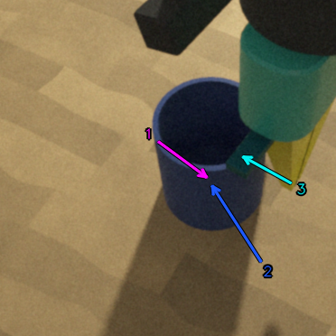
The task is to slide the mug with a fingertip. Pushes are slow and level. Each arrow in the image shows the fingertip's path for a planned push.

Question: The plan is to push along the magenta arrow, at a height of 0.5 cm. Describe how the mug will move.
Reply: It slides, and turns counterclockwise by about 10° (seen from above).
